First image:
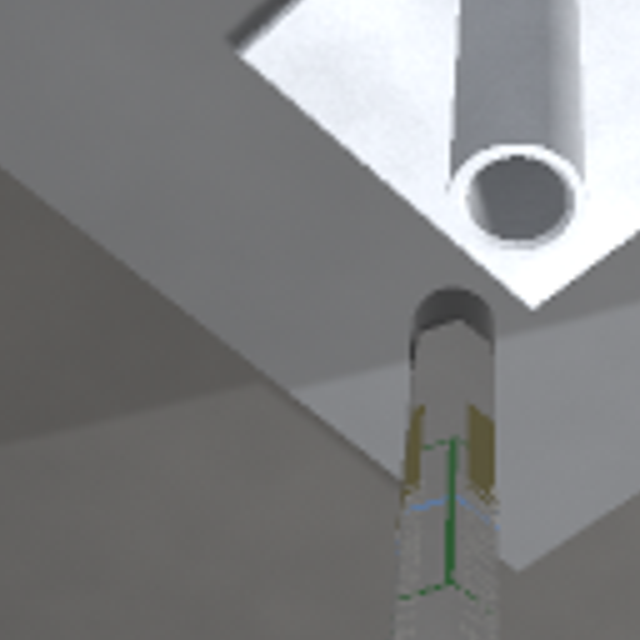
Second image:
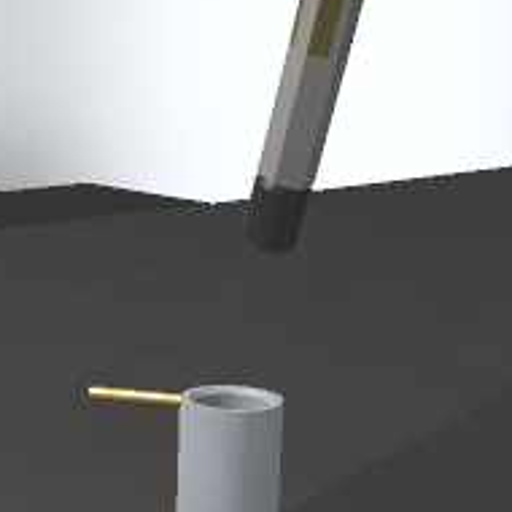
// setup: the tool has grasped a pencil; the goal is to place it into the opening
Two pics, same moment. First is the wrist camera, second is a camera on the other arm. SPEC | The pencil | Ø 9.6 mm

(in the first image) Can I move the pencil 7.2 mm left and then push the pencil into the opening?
No. That move goes the wrong way. Swing the pencil's rear end 17° away from the camera, pivoting on its leading end. Move the pencil 7.2 mm right. Then push it straight in.
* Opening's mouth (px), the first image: [516, 203]
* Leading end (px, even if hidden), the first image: [453, 323]
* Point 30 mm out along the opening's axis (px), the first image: [515, 349]
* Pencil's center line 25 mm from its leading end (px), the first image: [450, 407]
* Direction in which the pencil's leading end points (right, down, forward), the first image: [0.03, -0.37, 0.93]
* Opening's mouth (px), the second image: [231, 398]
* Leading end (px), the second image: [268, 243]
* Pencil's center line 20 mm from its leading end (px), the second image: [298, 127]
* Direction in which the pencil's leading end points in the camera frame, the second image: [-0.23, 0.81, 0.54]
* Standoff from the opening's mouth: 25.4 mm
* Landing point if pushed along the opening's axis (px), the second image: [261, 392]
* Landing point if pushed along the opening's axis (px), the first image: [459, 202]

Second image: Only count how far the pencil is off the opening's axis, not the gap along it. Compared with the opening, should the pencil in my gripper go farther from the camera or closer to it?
It should go closer to the camera.

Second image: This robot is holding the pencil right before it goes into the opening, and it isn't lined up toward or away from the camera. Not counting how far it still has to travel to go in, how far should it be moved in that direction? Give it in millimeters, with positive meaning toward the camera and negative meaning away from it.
+5.2 mm
